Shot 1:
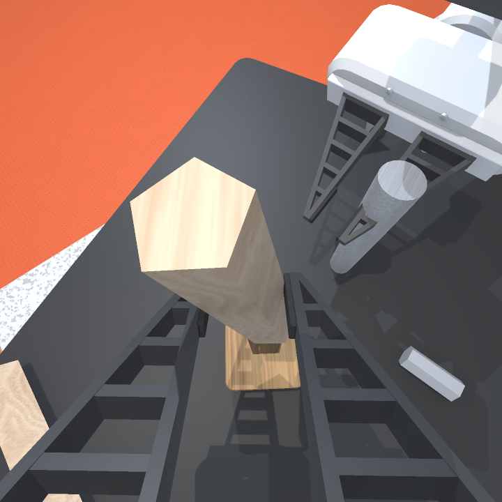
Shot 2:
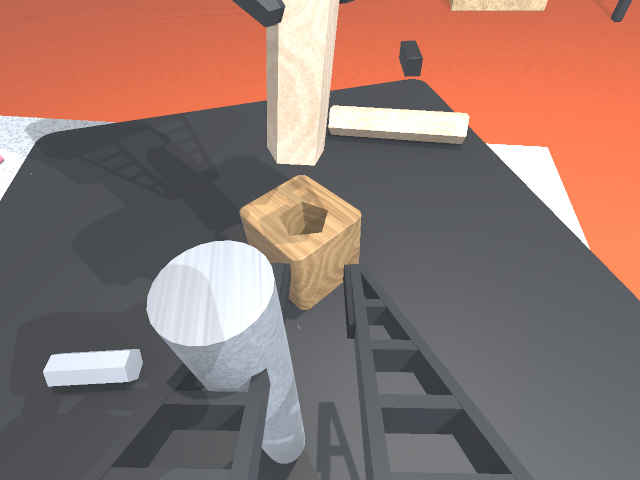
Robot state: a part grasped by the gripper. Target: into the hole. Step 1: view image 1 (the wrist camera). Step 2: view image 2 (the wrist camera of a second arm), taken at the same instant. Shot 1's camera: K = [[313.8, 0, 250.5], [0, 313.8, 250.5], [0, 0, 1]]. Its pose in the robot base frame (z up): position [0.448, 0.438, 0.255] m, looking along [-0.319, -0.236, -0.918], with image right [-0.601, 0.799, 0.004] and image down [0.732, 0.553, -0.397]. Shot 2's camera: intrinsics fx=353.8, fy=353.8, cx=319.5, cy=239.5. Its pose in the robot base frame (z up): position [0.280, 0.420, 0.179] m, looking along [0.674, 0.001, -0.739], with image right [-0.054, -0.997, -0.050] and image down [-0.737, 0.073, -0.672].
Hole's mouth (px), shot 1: (265, 335)
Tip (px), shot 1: (269, 321)
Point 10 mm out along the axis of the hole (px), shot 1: (265, 332)
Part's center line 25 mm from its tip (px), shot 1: (262, 312)
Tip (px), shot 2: (295, 152)
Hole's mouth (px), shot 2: (303, 218)
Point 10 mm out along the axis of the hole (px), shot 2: (302, 204)
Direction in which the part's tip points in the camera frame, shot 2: [-0.09, 0.76, 0.64]
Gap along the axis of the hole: 42 mm
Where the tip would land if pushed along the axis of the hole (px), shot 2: (303, 220)
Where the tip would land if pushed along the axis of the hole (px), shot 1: (266, 334)
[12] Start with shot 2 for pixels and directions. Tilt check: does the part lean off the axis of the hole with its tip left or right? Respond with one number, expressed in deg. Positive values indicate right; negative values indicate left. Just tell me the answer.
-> -9
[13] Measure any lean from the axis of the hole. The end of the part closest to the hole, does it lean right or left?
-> It leans left.
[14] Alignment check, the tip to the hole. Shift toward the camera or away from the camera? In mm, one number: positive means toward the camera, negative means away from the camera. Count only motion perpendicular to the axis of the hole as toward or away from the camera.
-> -1
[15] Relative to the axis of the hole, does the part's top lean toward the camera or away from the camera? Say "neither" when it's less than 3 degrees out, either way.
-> Away
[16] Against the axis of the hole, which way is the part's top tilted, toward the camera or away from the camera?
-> Away
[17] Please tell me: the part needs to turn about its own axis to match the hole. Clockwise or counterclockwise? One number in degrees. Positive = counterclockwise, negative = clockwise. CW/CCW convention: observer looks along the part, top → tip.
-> +3
